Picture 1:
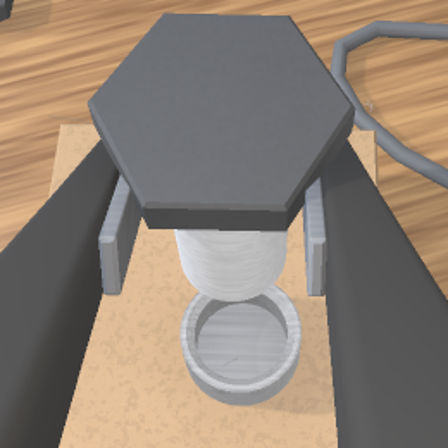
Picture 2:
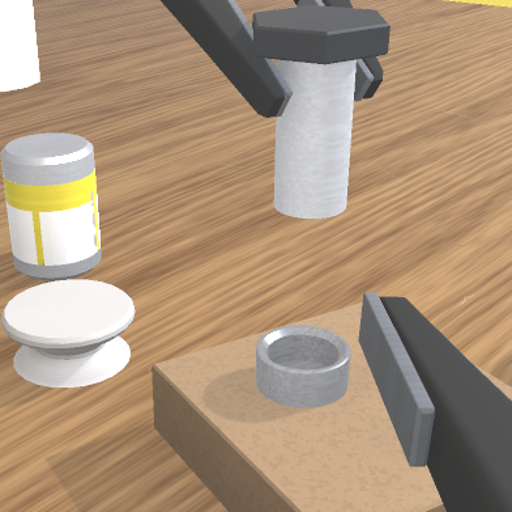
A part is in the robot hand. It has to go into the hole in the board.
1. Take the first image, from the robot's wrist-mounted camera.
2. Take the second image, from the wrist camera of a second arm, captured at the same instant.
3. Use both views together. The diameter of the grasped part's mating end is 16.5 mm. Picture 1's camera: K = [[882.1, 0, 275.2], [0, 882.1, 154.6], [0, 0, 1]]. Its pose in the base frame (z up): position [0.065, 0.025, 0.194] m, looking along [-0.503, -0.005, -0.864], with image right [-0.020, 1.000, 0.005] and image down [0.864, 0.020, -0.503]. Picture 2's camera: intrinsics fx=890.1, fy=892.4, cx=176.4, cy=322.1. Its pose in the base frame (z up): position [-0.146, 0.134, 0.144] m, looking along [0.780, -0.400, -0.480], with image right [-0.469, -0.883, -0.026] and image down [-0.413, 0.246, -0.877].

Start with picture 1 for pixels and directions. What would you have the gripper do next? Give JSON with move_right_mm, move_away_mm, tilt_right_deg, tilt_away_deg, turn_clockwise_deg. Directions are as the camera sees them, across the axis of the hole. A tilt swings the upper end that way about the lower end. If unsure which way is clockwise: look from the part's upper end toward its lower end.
{"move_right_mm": 0.1, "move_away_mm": 0.2, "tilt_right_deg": 0, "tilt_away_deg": 0, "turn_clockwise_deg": 0}
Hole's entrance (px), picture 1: (240, 330)
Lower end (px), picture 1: (233, 251)
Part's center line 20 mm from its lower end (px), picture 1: (228, 190)
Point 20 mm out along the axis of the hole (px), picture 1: (237, 292)
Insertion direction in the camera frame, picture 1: [-0.01, 0.50, 0.86]
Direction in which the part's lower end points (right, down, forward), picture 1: [-0.01, 0.51, 0.86]
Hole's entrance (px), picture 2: (303, 347)
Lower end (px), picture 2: (309, 205)
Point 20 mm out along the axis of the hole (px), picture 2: (306, 274)
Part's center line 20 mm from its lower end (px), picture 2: (313, 118)
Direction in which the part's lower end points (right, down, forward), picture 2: [0.03, 0.88, 0.48]
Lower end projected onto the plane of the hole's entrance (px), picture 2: (303, 347)
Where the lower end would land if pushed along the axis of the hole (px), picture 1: (240, 331)
